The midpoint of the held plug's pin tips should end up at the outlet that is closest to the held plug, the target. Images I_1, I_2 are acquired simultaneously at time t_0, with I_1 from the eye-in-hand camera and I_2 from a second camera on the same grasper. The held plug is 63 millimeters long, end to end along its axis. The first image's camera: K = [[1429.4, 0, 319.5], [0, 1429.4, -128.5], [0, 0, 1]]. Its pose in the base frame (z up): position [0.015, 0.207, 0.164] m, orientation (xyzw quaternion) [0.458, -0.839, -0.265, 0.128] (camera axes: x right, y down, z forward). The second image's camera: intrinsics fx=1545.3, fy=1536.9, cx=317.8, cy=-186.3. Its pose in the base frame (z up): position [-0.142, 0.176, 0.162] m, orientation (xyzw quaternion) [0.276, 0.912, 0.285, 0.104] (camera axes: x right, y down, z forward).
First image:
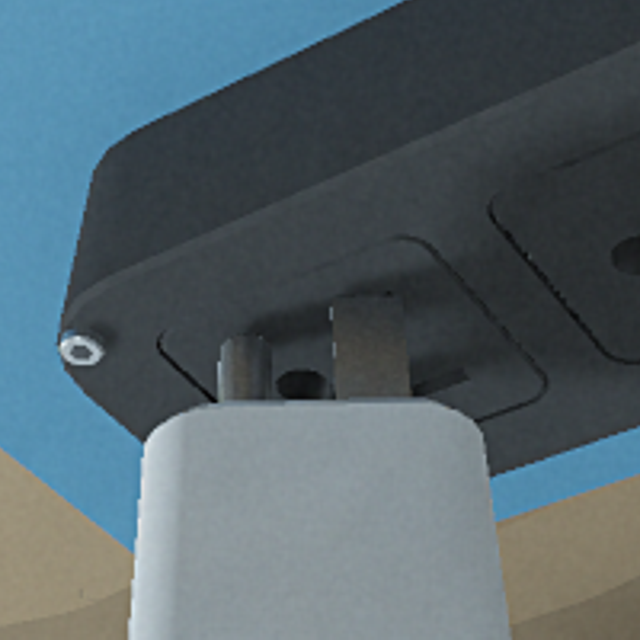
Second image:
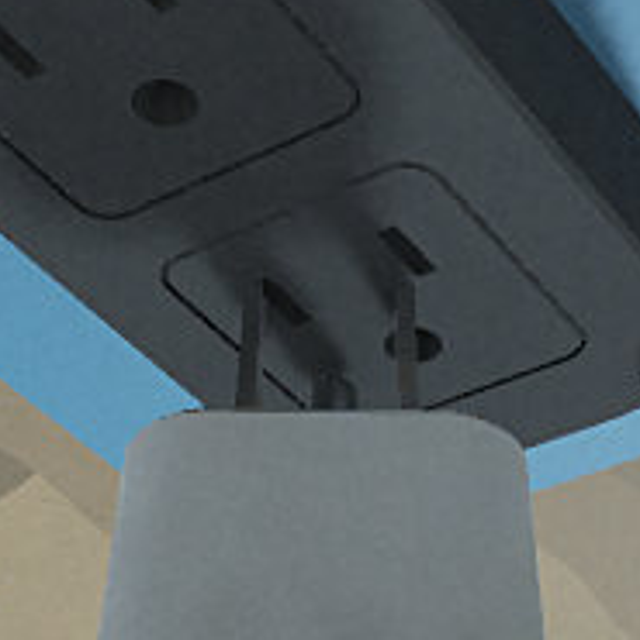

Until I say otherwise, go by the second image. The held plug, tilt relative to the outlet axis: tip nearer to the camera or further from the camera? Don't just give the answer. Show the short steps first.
If it were straight, the held plug would be seen about 54° from end-on
It's seen about 51° from end-on
Its tail end leans 54 - 51 = 3° nearer to the camera, so its tip points further from the camera
Answer: further
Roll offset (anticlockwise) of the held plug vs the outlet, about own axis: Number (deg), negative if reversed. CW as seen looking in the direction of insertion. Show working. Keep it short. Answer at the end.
Across its tip, its midline runs from (249, 344) to (412, 346)
Matched to the outlet, that would run from (264, 374) to (399, 316)
So it's rolled about 33° clockwise
Answer: -33
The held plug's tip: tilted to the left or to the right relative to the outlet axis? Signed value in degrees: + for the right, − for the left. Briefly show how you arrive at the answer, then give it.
Tip at (330, 345)
20 mm back along its center line: (325, 560)
If it were straight, that would be at (324, 569)
The difference has a component of 1.8 px to the right
At about 13.11 px/mm, that's 1.8 / 13.11 = 0.1 mm
Its tail end leans asin(0.1 / 20) = 0° that way
Answer: 0
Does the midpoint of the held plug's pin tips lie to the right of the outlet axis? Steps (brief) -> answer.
Tip at (330, 345), outlet at (376, 309)
Gap along the axis ≈ 0.7 mm
Pushed straight in, it lands at (331, 339)
Its miss has a component of 44.7 px to the left
Scale that way ≈ 11.55 px/mm
Offset = 44.7 / 11.55 = 3.9 mm
Answer: no
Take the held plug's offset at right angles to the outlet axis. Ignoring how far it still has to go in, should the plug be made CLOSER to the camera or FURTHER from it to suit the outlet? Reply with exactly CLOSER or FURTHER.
CLOSER
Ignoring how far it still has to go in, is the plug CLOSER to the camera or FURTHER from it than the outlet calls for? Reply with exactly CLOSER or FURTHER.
FURTHER
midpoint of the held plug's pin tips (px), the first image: (309, 344)
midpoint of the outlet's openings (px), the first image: (354, 366)
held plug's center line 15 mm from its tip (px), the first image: (314, 494)
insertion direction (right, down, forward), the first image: [0.03, -0.56, 0.83]
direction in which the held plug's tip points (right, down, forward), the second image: [0.03, -0.53, 0.85]
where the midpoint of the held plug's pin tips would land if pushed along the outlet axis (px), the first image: (309, 338)
